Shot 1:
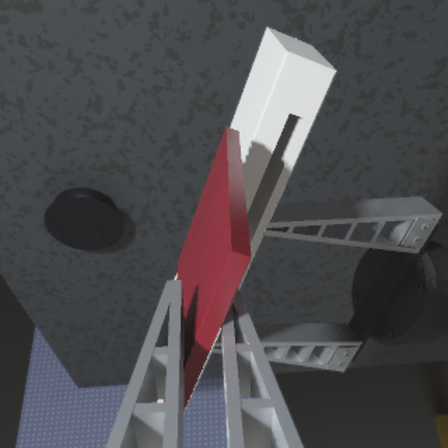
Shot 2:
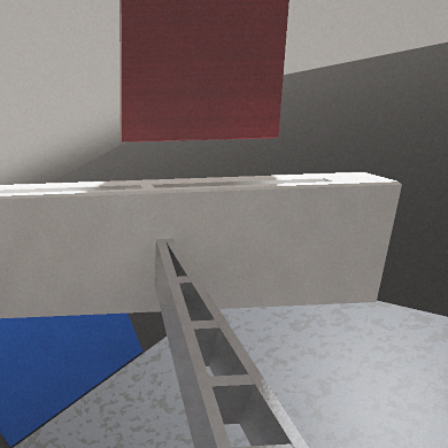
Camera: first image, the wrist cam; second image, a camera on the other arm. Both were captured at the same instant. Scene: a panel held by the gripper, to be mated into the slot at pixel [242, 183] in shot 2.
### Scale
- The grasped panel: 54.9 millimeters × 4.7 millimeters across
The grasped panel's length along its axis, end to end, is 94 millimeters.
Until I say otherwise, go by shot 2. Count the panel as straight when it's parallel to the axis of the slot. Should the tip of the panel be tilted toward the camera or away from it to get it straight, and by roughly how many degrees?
Away from the camera, 6°
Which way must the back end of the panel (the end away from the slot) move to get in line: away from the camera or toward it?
Toward it
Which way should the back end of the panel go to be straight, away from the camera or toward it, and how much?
Toward the camera, 6 degrees.
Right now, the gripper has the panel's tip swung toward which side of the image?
Right
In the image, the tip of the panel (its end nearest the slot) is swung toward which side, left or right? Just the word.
right
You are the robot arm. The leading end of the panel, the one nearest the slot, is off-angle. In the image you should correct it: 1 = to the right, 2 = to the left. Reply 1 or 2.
2
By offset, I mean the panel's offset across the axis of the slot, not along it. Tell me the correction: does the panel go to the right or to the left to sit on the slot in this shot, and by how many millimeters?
To the right, 15 millimeters
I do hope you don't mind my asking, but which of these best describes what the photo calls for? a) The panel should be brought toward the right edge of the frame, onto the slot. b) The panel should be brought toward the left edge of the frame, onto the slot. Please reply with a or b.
a
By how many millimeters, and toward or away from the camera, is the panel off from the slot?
20 mm away from the camera.
